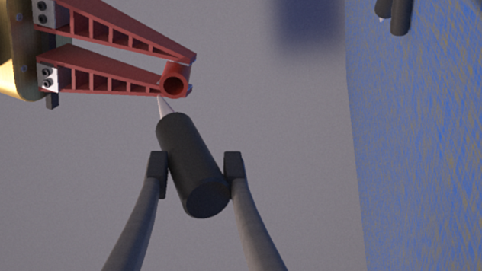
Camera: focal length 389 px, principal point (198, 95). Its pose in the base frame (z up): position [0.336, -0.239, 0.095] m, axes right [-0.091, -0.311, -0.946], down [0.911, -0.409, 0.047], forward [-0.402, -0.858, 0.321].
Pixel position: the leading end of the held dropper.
(159, 96)
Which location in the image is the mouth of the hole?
(173, 86)
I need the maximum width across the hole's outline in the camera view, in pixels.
21
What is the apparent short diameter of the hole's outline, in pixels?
19
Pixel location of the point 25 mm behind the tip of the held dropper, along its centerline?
(169, 118)
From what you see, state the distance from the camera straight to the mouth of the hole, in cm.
21.5 cm
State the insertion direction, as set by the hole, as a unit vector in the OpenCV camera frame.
[0.05, -0.42, 0.91]
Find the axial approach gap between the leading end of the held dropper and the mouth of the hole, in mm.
12.7
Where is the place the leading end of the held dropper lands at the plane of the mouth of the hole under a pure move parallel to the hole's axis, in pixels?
(162, 86)
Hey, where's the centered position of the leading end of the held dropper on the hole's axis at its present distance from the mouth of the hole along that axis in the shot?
(170, 95)
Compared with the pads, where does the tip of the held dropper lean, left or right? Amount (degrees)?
16.4° left
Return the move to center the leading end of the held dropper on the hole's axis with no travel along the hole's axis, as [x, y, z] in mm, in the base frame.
[-0.7, -1.4, -6.1]
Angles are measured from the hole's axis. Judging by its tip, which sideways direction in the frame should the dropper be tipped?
Right
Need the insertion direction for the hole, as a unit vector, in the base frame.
[-0.75, -0.62, 0.23]
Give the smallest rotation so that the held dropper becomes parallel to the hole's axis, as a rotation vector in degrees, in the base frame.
[13, -14, 4]
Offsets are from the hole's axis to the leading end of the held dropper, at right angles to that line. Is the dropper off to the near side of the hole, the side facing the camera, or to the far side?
far
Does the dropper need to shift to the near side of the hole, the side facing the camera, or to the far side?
near
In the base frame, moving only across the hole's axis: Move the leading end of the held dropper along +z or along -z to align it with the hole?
-z
